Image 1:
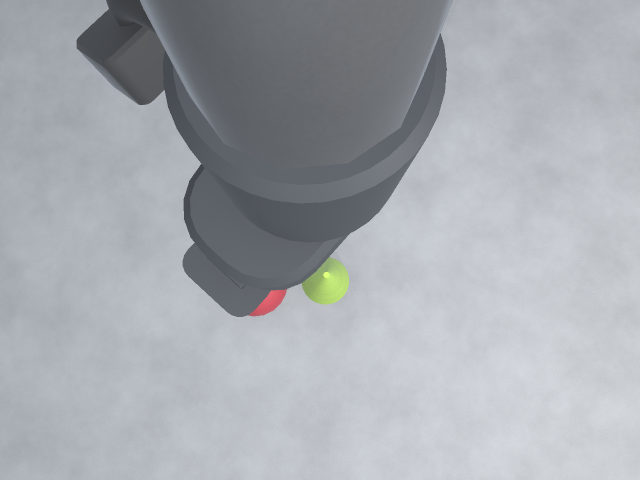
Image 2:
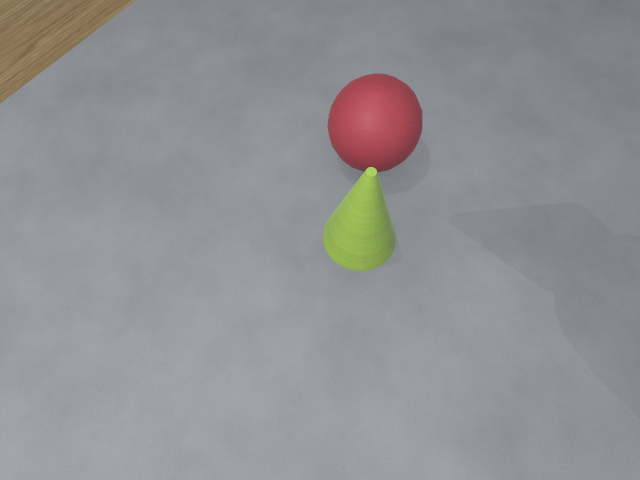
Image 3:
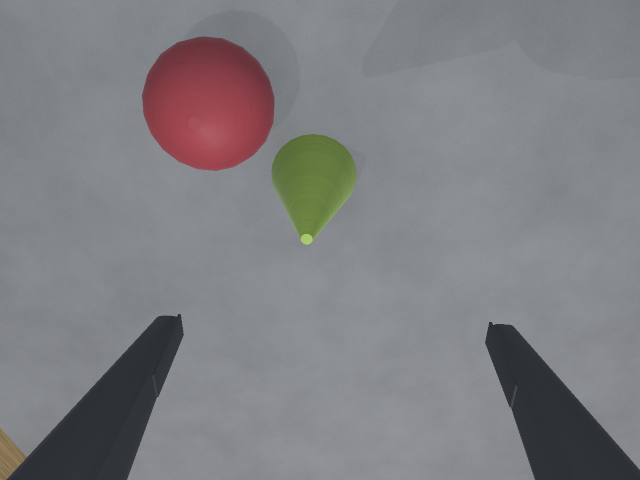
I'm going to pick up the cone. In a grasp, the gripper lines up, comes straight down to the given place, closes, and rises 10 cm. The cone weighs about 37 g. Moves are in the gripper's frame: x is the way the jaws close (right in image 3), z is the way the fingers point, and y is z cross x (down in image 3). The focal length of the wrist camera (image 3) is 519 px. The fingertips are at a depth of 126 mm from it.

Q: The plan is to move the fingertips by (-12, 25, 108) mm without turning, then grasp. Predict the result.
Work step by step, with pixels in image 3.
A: Open fingertips: (225, 218) and (390, 222)
Their height above the table: 48 mm
Way in: clear.
The fingers overlap it by 22 mm from their tips.
Width at the pads: 16 mm
Once gripped, the pads press on it about 15° from head-on.
Weight: about 37 g
Center of mass: (312, 190), 3 mm horizontally from the middle of where it's gripped
The pads can hold that.
Answer: It's held firmly, and lifts cleanly.

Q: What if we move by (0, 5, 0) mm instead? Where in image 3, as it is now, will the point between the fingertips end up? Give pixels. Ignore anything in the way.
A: (333, 343)

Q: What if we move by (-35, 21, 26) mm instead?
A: (220, 325)

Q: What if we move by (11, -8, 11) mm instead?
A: (378, 277)

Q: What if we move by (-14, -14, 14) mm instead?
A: (280, 248)

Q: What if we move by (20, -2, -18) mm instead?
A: (426, 377)

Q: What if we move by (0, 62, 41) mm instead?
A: (331, 392)
